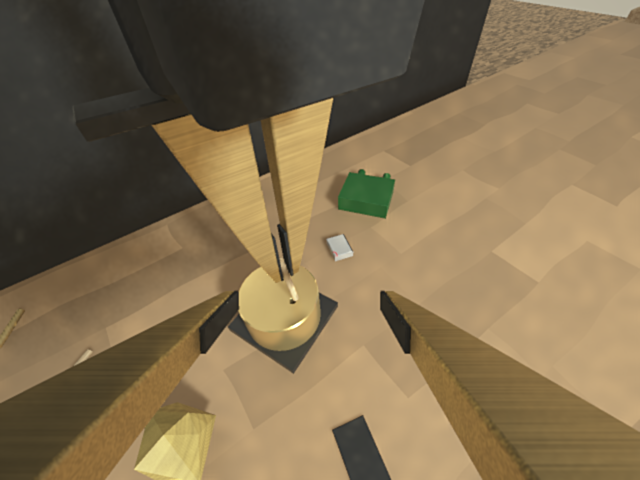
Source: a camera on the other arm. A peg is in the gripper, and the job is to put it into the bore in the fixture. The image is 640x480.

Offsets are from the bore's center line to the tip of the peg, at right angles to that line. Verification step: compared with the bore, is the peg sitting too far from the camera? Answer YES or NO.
YES
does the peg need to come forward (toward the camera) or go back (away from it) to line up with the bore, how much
forward, 1.4 mm
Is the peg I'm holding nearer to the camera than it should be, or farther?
It's farther than it should be.
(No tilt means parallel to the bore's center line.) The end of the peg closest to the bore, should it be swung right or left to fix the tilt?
It should be swung left.
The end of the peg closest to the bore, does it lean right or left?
It leans right.
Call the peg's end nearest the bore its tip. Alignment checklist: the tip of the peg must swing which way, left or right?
left
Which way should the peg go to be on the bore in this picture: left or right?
left
